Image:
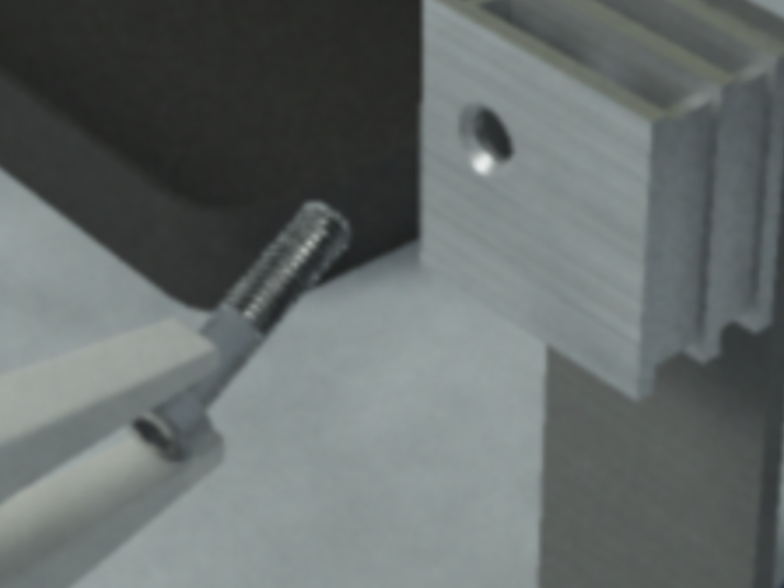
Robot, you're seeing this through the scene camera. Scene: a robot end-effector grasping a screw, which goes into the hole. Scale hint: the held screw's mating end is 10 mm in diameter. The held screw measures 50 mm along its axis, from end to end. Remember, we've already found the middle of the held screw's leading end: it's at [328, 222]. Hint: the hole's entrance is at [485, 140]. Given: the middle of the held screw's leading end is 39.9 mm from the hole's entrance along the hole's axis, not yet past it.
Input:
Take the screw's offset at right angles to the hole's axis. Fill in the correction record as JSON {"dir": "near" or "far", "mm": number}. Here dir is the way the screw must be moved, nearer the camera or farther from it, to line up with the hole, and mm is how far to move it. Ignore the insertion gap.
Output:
{"dir": "far", "mm": 4.1}

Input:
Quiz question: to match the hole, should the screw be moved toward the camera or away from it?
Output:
Away from it

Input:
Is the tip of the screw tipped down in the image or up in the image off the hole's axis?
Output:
up

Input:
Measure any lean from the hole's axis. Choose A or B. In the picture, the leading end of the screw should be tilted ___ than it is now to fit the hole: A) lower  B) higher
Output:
A
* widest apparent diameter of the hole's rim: 58 px
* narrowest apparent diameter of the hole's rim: 34 px
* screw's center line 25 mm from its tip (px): [241, 325]
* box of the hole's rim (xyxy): [465, 113, 505, 167]
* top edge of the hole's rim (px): [472, 114]
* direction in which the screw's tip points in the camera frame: [0.58, -0.67, 0.47]
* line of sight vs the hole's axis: 54°
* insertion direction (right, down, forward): [0.75, -0.36, 0.55]
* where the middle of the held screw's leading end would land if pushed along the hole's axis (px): [499, 136]
